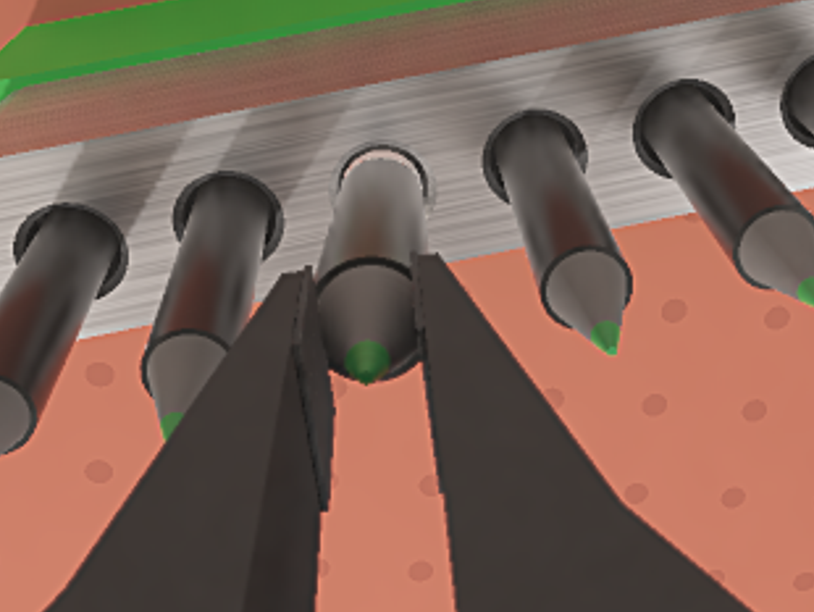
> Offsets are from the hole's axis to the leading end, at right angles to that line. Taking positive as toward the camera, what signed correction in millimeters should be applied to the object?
-5.9 mm
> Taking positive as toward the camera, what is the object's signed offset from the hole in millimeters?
+5.9 mm
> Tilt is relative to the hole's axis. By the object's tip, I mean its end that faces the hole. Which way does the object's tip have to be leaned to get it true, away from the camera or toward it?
Toward
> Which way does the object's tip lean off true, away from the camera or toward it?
Away
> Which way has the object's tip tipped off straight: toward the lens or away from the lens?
Away from the lens, by 11°.
